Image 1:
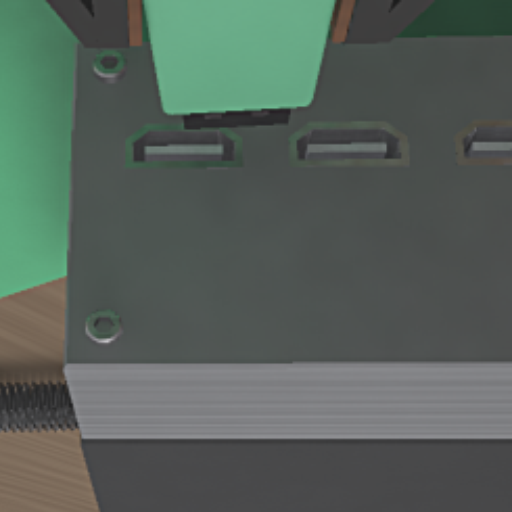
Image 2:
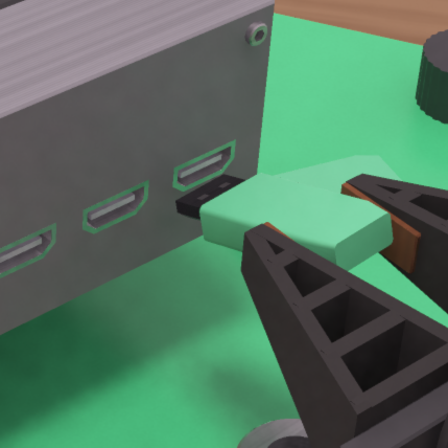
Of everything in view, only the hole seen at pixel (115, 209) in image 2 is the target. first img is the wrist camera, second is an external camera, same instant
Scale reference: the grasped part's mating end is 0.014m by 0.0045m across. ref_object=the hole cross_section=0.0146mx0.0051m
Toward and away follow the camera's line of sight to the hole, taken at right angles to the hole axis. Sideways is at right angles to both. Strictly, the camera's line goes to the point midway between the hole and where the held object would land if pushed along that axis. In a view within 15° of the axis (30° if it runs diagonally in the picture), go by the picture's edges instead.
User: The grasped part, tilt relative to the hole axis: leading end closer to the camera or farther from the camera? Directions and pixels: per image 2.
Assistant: farther

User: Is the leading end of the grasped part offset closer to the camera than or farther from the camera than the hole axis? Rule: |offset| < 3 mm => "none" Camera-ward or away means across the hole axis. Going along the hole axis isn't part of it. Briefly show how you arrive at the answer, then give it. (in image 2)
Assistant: Image 2: leading end at (200, 196), hole at (115, 209)
Image 1: leading end at (235, 110), hole at (348, 144)
Let g be the gap along the axis, d the offset away from image 2's camera, and s the offset downward in image 2
s ≈ -12.3 mm
In image 2 it looks 12.0 mm out along the axis: 0.8 g + 0.6 d + 0.01 s = 12.0
In image 1 it looks -15.9 mm across the axis (right is positive): -0.86 d + 0.5 s = -15.9
Solving: g = 6.7 mm, d = 11.3 mm
=> farther

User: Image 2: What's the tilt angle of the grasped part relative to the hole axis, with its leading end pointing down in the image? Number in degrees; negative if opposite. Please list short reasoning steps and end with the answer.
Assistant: Leading end at (200, 196)
30 mm back along its center line: (311, 228)
If it were straight, that would be at (303, 273)
The difference has a component of 39.8 px up in the image
At about 5.22 px/mm, that's 39.8 / 5.22 = 7.6 mm
Its tail end leans asin(7.6 / 30) = 15° that way, so its leading end points down in the image
=> 15

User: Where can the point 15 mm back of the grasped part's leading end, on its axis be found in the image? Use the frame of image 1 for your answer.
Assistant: (237, 58)

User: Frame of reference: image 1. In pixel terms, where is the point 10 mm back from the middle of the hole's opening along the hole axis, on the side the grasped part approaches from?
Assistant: (364, 93)

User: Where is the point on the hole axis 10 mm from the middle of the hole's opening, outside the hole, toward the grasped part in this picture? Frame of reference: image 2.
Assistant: (147, 234)

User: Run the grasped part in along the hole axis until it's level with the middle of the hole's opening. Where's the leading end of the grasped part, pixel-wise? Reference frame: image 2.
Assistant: (178, 180)

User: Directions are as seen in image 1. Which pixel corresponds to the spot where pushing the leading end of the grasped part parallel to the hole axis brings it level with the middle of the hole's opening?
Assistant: (231, 144)

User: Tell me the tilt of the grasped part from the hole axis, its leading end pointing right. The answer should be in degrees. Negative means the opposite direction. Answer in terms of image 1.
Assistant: 1

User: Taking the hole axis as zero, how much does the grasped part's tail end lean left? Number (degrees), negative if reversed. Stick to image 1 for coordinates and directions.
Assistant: 1

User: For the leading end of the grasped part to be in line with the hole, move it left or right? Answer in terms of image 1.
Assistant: right

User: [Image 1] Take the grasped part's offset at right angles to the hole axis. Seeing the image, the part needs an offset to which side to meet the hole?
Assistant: The right
